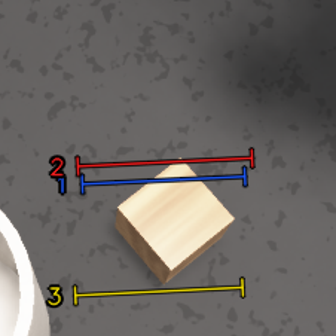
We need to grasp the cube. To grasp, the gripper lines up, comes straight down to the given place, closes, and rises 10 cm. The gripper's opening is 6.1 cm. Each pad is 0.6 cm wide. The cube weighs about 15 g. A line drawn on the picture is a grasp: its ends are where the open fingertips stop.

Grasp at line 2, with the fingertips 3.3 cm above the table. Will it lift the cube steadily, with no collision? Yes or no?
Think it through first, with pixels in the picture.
Open fingertips: [77, 166] and [252, 158]
Way in: clear.
Between the pads: nothing. They close 0.4 cm short of it.
Answer: No
